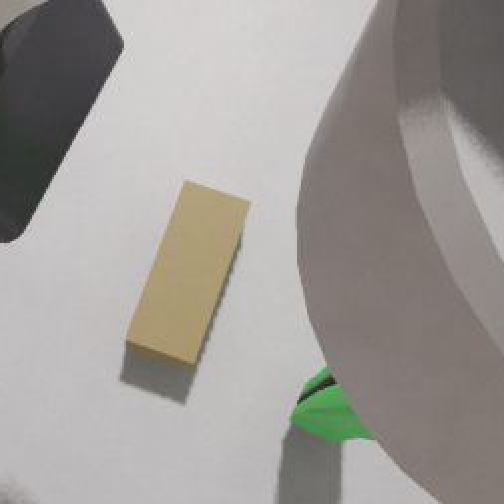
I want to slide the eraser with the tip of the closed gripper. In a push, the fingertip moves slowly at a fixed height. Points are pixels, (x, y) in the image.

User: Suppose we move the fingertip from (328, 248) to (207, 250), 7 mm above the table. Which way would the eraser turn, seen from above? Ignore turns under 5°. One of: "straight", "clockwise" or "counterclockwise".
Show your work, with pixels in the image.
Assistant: In the image, it goes mostly left.
The center of mass is at (187, 275).
The push's line passes above the center of mass.
Pushing left, above the center of mass, turns it counterclockwise.
Answer: counterclockwise
